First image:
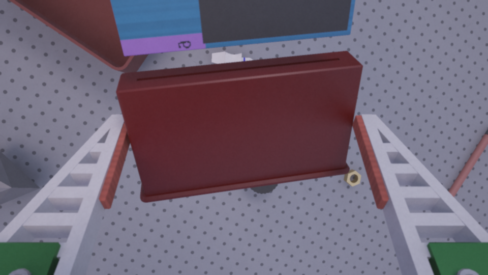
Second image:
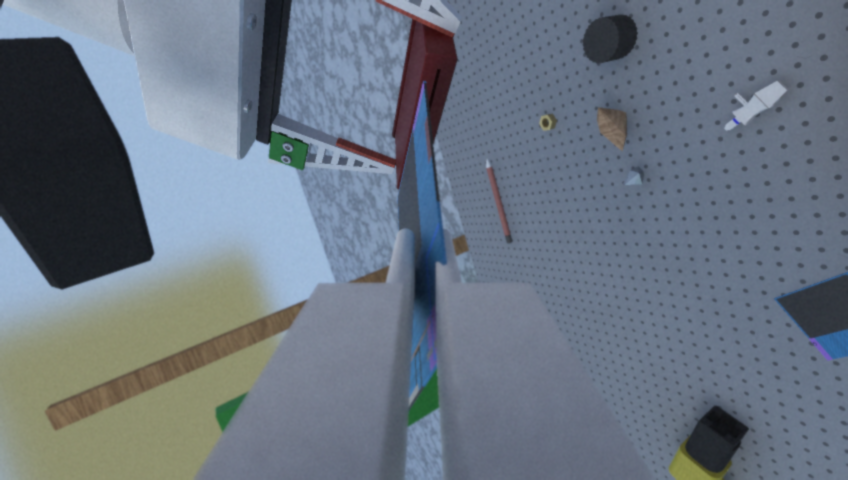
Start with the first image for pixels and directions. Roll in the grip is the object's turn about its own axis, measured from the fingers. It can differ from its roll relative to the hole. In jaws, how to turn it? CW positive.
-12°
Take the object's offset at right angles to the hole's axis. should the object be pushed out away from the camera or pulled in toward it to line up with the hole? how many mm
pushed out away from the camera, 5.6 mm
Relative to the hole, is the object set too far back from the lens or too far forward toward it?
Too far forward toward the lens, 5.6 mm.
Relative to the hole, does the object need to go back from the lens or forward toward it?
Back from the lens, 5.6 mm.
